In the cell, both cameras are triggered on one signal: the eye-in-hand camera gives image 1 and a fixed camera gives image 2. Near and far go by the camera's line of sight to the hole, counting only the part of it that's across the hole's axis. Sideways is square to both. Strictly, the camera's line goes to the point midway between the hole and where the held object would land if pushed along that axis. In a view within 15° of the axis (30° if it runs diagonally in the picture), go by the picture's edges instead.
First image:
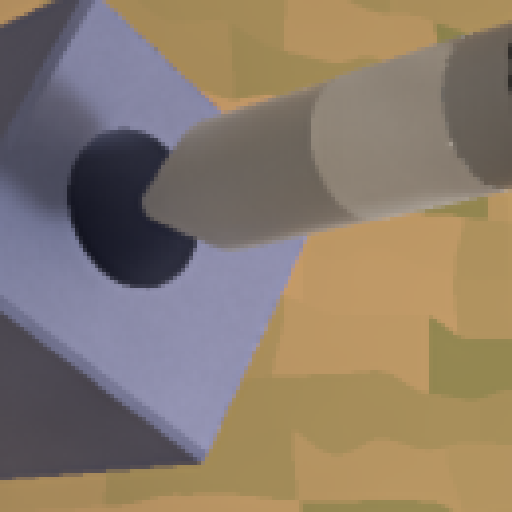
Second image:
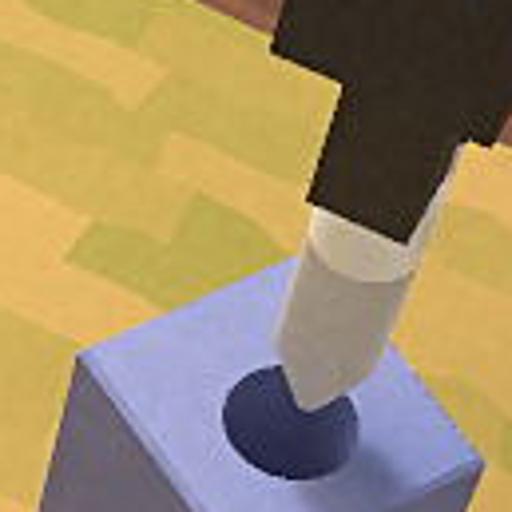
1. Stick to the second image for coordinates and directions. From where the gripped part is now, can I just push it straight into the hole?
Yes. It's lined up and straight, so guide it straight in.
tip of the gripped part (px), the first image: (155, 204)
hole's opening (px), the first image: (135, 208)
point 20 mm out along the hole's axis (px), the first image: (267, 172)
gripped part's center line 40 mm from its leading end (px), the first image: (458, 121)
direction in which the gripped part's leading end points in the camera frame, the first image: [-0.72, 0.02, 0.70]
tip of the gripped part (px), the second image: (308, 400)
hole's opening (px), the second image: (291, 422)
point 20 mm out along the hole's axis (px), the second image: (328, 314)
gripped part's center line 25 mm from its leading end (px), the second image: (358, 261)
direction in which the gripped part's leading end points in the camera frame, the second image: [-0.05, 0.49, 0.87]
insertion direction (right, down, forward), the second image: [-0.05, 0.49, 0.87]
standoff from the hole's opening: 4.5 mm
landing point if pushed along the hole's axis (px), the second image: (300, 423)
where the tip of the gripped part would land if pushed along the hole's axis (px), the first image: (127, 211)
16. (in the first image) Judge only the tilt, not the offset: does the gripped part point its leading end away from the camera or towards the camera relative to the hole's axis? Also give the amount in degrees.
0 degrees
